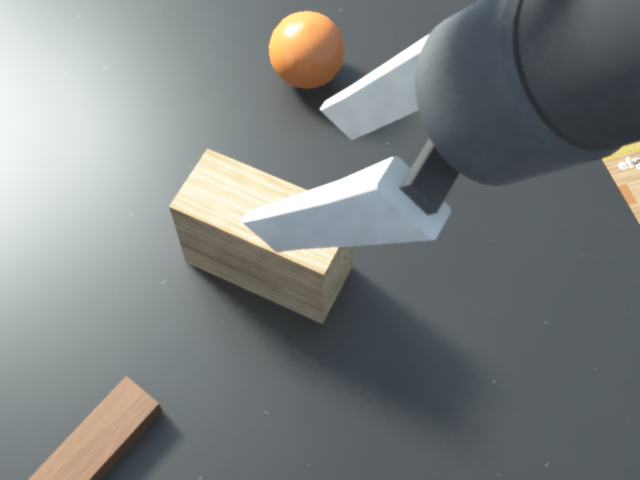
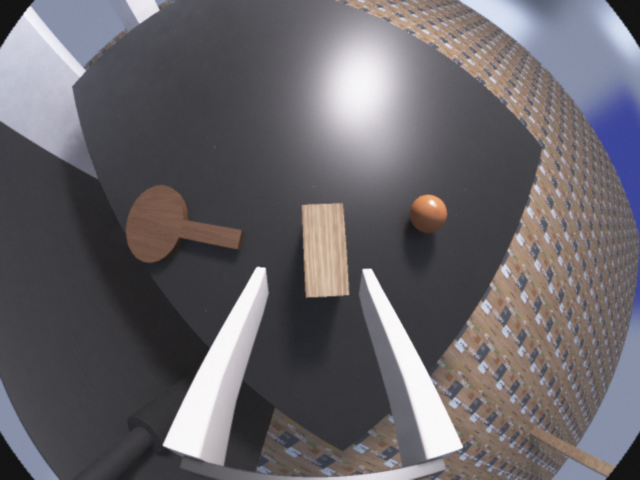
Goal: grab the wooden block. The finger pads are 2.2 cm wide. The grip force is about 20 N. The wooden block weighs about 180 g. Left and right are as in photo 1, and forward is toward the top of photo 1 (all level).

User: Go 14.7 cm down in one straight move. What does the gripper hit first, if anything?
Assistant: The wooden block
